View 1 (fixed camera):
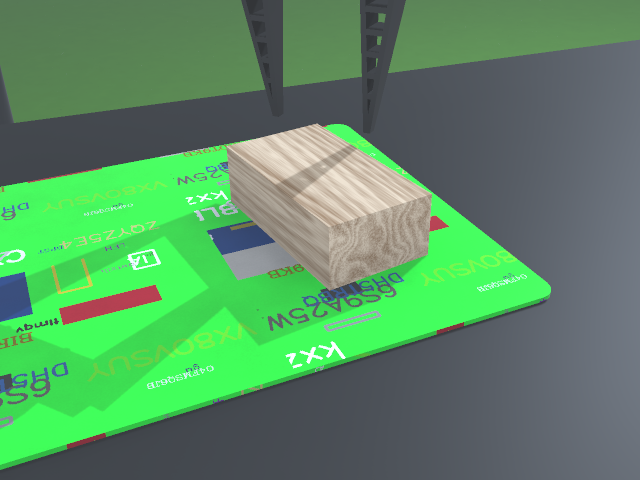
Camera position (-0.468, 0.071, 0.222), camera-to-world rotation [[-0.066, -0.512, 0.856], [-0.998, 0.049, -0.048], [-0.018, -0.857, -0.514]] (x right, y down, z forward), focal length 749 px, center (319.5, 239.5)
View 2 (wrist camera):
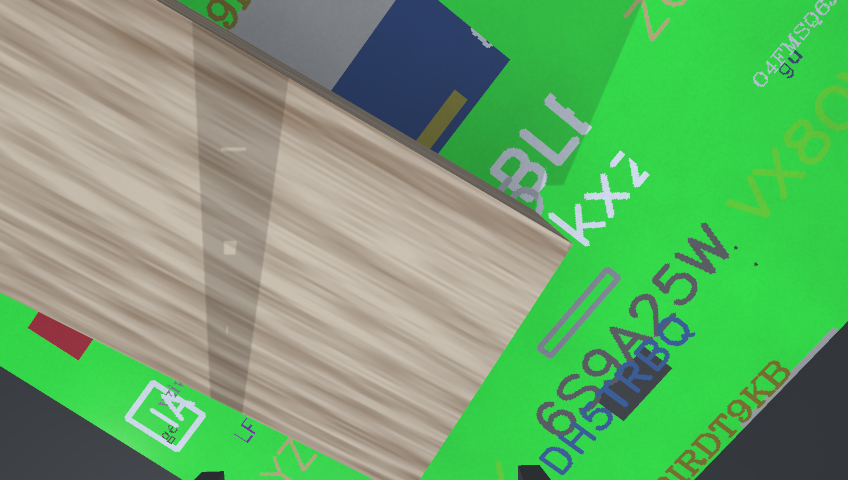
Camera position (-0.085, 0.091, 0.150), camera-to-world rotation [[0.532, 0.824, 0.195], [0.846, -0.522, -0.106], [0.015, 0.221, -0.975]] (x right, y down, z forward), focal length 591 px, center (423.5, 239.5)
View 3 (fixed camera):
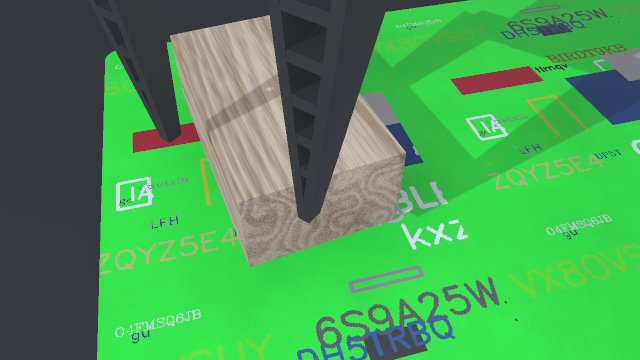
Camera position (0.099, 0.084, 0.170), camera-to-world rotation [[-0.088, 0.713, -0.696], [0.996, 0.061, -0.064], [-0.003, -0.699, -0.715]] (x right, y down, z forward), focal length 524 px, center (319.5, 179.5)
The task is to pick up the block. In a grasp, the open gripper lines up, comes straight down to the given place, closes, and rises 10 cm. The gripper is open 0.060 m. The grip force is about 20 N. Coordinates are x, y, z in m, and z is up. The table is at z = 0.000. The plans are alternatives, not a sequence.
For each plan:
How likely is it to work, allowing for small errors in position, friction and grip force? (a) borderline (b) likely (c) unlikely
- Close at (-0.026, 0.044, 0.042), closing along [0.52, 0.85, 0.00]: c
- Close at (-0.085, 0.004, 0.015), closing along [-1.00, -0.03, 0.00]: c
